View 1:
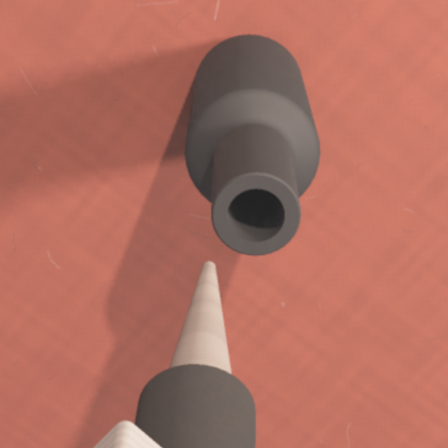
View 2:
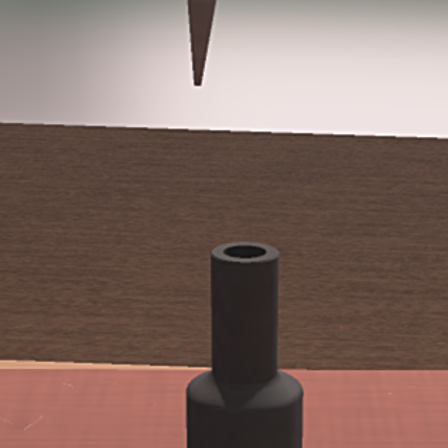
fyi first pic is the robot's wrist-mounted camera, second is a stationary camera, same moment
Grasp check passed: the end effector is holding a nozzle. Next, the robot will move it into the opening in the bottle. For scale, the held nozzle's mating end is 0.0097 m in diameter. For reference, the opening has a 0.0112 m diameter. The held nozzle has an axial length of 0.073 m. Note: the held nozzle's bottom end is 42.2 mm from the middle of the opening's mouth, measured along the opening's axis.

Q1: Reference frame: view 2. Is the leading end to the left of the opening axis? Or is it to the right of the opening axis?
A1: Left

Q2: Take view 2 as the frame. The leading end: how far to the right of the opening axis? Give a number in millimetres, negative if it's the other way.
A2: -11.6

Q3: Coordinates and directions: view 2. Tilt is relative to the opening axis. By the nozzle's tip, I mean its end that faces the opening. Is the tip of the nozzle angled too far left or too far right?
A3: Too far left

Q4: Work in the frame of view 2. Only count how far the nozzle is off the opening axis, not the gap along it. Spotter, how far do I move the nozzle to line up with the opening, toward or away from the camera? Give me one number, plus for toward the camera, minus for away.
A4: +1.8 mm

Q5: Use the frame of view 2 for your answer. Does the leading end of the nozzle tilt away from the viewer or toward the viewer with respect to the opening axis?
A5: Away

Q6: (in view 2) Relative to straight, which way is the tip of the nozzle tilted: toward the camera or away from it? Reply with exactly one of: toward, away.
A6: away
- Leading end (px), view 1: (208,266)
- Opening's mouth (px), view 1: (256,215)
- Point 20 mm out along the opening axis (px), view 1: (258,257)
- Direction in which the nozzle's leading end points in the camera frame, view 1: [0.06, -0.49, 0.87]
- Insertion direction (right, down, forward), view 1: [0.04, -0.37, 0.93]
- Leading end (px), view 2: (197,85)
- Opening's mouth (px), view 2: (244,251)
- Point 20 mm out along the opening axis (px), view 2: (244,175)
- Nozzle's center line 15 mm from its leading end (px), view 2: (200,25)
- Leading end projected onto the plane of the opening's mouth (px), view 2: (199,249)
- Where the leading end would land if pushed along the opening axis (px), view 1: (213,174)
